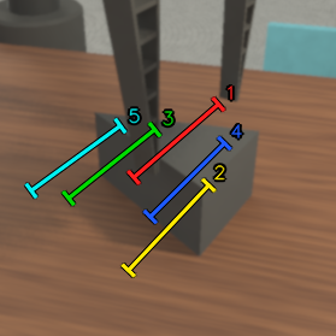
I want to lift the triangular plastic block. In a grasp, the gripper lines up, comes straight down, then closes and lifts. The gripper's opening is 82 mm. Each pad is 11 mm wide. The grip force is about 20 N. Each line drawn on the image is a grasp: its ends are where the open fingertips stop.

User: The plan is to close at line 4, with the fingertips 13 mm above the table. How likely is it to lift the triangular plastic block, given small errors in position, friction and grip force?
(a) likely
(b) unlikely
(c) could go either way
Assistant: a
